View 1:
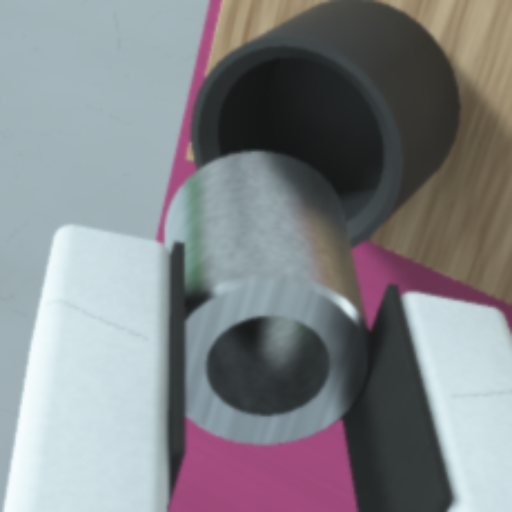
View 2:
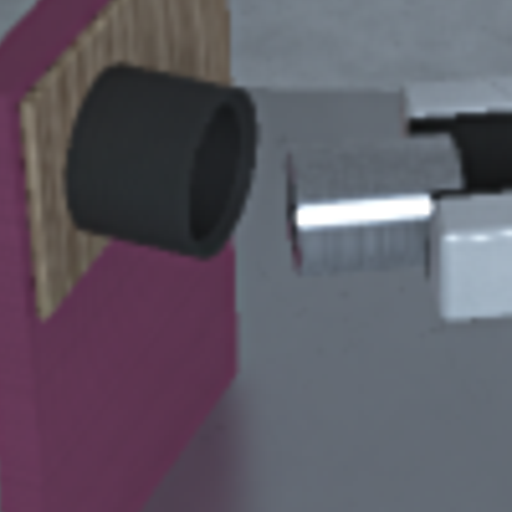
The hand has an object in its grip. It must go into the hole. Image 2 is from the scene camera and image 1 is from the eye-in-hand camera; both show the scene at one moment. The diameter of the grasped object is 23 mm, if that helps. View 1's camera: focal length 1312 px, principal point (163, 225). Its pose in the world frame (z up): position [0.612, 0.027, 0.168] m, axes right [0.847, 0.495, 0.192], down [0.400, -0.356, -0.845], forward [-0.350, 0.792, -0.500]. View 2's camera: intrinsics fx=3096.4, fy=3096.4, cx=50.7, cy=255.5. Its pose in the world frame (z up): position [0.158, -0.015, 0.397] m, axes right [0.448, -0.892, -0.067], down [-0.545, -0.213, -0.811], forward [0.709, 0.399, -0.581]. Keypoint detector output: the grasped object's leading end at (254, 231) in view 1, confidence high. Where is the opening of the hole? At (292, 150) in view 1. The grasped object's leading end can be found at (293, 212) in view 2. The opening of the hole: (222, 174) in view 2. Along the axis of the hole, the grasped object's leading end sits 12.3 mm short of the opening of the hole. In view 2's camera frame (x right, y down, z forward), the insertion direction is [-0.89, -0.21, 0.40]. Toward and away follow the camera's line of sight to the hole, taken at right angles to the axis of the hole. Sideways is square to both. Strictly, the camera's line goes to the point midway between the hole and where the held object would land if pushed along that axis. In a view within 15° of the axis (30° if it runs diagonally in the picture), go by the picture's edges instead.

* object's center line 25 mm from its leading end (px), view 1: (266, 347)
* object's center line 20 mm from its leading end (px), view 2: (407, 202)
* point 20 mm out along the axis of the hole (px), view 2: (328, 197)
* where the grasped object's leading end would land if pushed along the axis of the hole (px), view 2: (228, 198)
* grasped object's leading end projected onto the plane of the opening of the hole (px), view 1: (295, 199)
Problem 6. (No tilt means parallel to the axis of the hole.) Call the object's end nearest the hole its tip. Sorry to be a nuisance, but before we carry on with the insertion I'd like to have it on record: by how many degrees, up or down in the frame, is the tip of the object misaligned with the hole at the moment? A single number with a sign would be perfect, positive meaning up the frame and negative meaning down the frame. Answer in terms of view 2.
-17°
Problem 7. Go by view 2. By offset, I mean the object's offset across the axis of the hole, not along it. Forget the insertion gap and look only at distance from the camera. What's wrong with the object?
Too far from the camera.
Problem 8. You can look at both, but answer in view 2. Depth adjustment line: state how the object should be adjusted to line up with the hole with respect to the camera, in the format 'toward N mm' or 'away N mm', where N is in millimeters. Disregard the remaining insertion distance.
toward 5.7 mm
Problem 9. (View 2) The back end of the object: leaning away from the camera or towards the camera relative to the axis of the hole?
away
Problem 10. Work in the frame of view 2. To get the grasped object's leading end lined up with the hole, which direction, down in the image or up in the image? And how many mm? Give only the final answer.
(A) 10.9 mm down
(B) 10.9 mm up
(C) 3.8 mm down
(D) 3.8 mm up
D
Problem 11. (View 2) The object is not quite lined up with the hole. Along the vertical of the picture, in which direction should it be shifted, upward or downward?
Upward
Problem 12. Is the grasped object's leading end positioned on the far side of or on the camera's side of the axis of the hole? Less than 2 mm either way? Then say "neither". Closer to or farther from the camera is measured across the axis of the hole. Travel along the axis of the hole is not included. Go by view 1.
far side
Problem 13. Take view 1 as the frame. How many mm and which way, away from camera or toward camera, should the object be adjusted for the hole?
4.3 mm toward the camera.
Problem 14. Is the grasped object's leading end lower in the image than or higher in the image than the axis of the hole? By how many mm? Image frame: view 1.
lower, 5.4 mm
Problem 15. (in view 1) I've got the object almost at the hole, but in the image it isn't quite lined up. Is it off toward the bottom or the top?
bottom
